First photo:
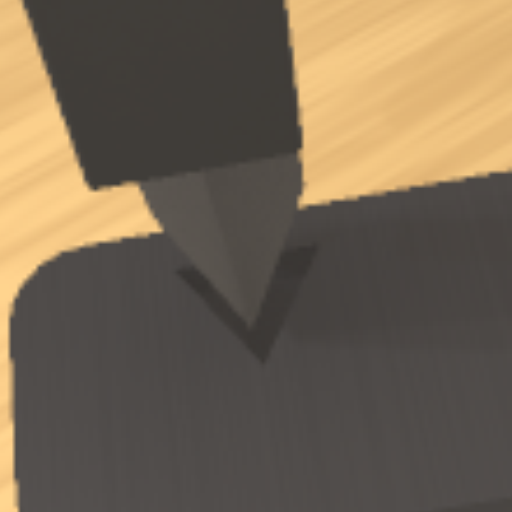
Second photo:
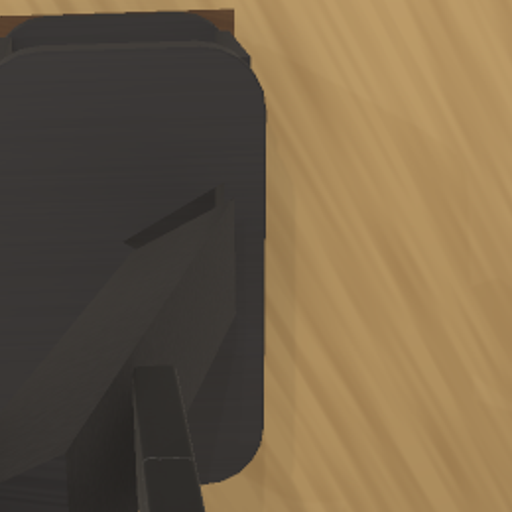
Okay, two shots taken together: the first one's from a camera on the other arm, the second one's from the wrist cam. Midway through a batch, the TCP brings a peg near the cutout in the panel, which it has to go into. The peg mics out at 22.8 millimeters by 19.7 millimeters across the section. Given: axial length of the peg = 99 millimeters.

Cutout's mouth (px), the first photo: (252, 291)
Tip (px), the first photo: (236, 244)
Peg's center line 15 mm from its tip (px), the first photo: (225, 208)
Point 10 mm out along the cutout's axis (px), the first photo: (244, 253)
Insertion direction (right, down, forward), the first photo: [0.11, 0.50, 0.86]
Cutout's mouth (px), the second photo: (190, 239)
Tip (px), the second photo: (200, 254)
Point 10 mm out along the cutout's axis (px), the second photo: (195, 256)
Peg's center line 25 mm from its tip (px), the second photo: (169, 302)
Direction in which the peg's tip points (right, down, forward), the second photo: [0.28, -0.26, 0.92]
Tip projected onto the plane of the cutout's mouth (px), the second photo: (194, 235)
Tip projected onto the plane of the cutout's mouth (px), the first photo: (246, 288)

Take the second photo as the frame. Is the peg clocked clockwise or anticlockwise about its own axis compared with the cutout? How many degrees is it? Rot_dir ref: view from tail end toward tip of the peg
Anticlockwise, 1.0 degrees

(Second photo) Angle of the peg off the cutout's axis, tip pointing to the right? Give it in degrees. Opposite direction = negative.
+16.9

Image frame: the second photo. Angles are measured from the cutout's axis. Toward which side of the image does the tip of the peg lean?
Right

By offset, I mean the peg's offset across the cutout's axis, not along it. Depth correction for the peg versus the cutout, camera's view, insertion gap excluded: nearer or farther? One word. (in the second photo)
farther

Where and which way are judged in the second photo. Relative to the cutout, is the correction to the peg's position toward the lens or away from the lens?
Away from the lens

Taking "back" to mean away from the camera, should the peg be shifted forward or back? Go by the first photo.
forward

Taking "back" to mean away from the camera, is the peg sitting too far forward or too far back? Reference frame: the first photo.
too far back
